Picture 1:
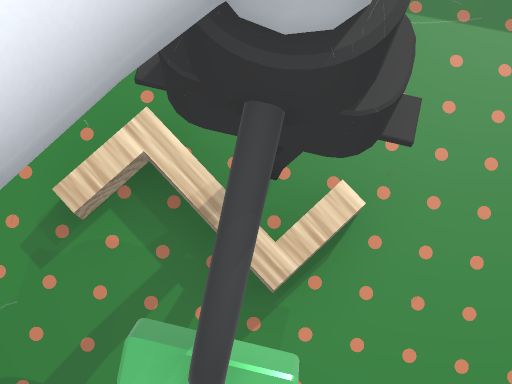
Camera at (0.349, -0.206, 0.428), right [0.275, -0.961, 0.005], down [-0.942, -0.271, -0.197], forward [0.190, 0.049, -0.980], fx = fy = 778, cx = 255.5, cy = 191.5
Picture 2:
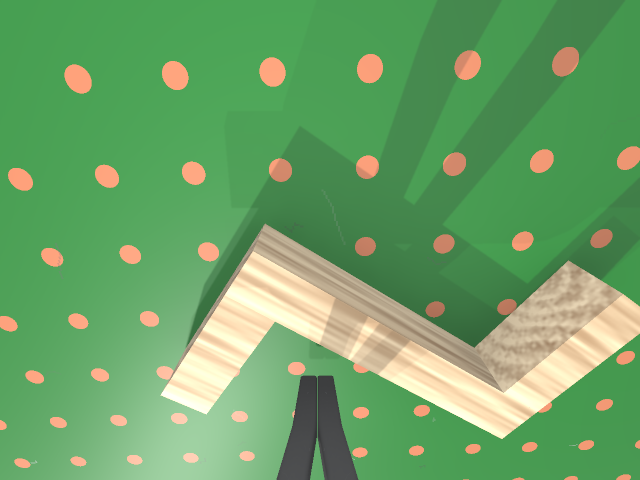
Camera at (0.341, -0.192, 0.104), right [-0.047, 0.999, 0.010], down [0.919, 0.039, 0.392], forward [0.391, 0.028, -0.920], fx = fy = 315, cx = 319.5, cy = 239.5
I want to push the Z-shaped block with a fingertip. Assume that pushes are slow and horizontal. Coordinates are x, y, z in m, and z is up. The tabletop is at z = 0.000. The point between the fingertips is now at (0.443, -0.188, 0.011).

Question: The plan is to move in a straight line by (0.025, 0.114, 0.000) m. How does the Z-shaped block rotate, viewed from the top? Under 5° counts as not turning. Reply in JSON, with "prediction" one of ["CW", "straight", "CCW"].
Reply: {"prediction": "straight"}

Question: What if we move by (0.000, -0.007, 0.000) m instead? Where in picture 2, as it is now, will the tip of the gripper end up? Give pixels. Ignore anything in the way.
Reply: (299, 383)
